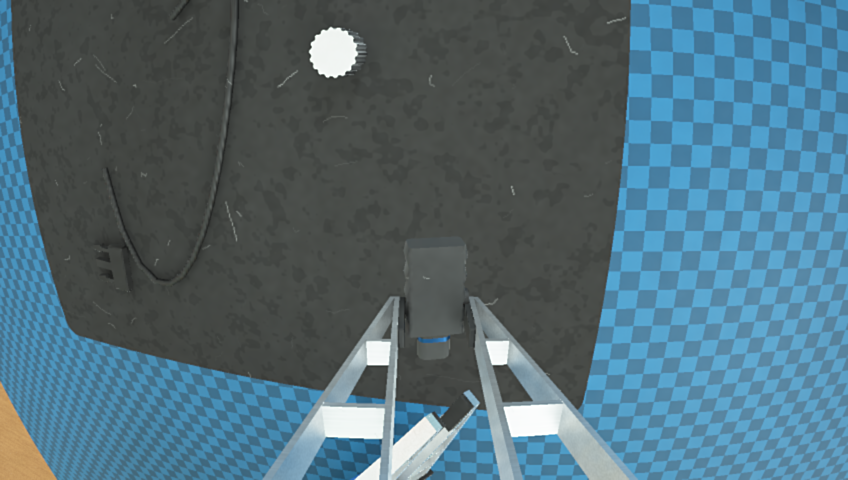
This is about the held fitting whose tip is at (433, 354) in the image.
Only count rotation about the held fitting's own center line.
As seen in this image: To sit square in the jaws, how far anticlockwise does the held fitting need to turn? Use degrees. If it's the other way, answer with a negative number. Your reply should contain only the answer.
-9
